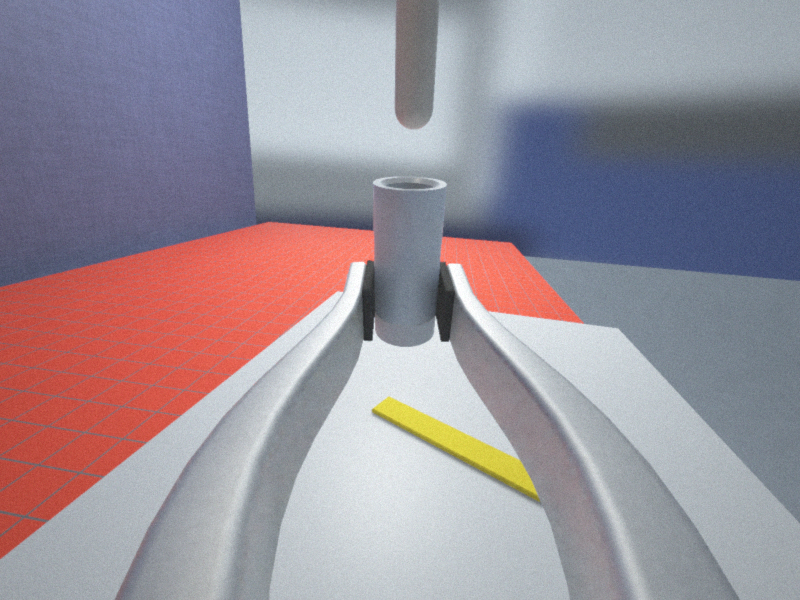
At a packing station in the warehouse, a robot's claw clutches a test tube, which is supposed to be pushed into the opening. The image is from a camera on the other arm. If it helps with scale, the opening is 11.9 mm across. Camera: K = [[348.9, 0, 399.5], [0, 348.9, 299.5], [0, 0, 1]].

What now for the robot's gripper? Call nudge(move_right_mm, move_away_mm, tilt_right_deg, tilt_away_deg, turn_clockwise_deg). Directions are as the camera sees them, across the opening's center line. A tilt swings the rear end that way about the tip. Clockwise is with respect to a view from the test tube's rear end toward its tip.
nudge(-0.3, -32.4, 0, 0, 0)
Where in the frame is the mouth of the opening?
x=409, y=182
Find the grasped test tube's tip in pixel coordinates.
x=413, y=129
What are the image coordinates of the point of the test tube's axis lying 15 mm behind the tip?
x=415, y=69
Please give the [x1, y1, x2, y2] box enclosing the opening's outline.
[384, 178, 435, 188]
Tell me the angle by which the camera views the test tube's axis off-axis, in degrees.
87
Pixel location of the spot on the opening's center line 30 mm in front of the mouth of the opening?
x=415, y=19
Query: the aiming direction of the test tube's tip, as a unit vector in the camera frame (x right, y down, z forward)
[-0.02, 0.87, 0.49]
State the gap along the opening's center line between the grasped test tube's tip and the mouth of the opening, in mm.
9
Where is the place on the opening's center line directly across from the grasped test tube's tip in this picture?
x=411, y=137
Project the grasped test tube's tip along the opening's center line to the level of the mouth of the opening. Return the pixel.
x=411, y=163
